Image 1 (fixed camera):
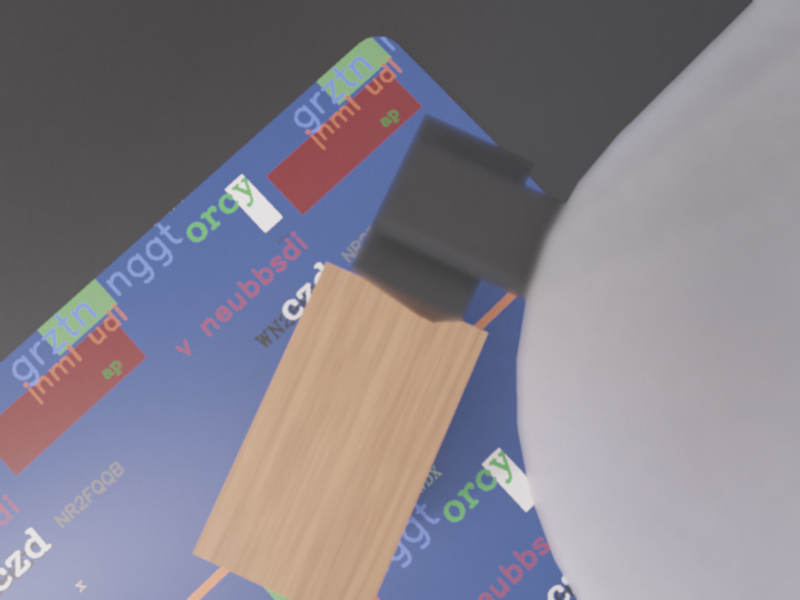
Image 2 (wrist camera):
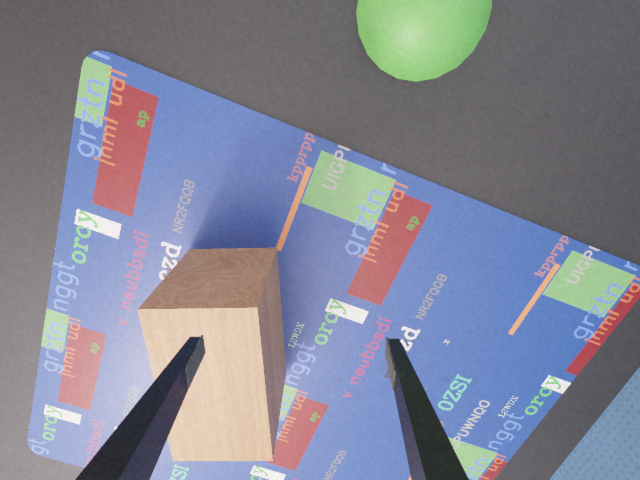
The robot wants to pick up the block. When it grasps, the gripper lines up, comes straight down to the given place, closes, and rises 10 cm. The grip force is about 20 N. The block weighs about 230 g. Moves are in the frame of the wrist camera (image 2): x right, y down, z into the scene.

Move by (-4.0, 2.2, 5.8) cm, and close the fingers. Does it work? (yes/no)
yes
